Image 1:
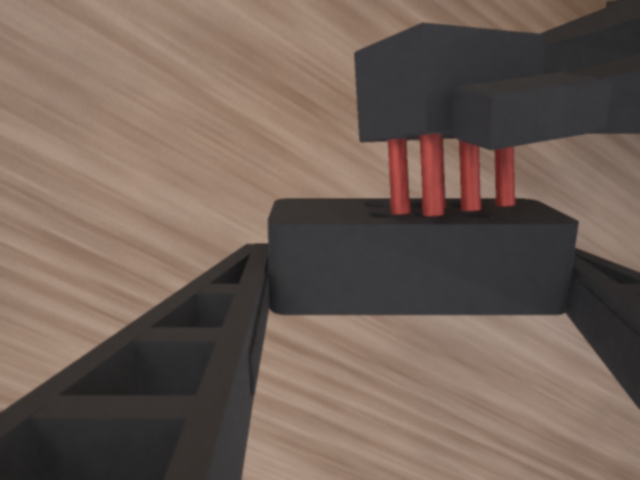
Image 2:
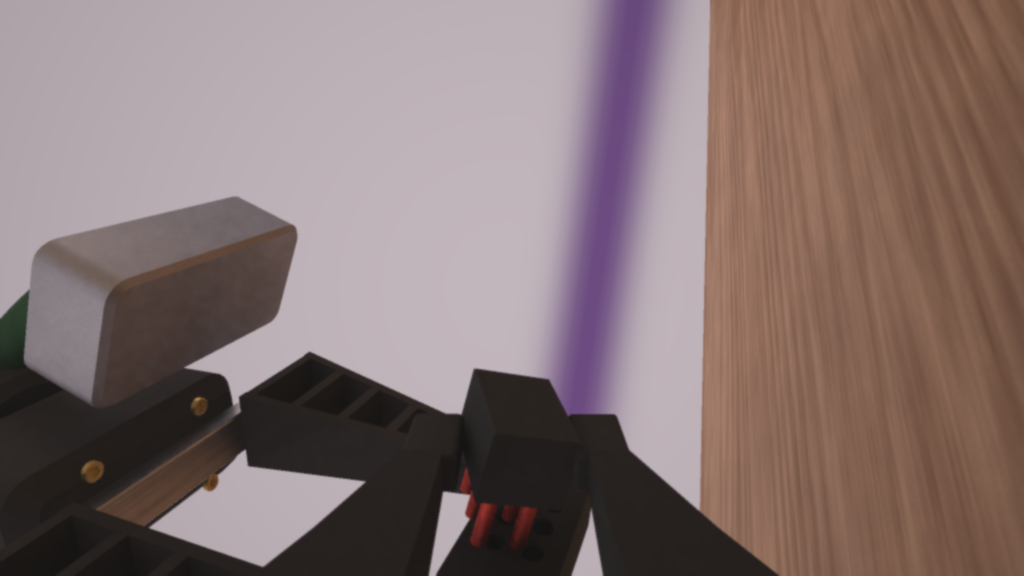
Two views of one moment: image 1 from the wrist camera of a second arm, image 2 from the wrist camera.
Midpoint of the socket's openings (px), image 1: (424,209)
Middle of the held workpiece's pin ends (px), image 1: (453,209)
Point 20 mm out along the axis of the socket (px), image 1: (431,94)
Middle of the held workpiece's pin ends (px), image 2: (490,516)
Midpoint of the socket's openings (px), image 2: (525,521)
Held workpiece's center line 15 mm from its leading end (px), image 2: (509,455)
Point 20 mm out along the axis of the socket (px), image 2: (535,439)
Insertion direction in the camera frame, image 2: [-0.09, 0.94, 0.33]
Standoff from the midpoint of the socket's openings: 1.6 mm
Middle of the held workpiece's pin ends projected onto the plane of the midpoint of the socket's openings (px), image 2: (490,522)
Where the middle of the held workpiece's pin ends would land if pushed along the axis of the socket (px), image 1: (452,218)

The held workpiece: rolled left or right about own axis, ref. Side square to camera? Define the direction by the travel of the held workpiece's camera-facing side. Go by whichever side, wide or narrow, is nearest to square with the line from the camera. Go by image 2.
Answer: Right

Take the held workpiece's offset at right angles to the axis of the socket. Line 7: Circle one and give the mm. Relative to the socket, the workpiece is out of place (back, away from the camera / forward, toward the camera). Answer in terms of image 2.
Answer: Forward, toward the camera, 1.6 mm

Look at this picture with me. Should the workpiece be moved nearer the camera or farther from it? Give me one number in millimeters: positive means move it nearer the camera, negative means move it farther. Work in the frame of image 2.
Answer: -1.6 mm

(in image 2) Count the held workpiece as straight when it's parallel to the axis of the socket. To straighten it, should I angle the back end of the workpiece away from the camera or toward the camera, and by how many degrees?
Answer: Toward the camera, 2 degrees

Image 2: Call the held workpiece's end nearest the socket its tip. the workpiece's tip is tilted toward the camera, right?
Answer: yes

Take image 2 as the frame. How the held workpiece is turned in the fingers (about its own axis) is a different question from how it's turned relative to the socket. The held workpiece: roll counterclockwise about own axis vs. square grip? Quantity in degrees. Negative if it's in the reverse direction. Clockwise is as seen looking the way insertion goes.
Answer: 12

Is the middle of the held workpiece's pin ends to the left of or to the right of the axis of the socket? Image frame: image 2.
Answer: Left

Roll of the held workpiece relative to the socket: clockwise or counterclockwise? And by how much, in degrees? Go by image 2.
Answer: Counterclockwise, 30°

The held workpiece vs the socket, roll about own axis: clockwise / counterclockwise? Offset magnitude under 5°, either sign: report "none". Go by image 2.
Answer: Counterclockwise
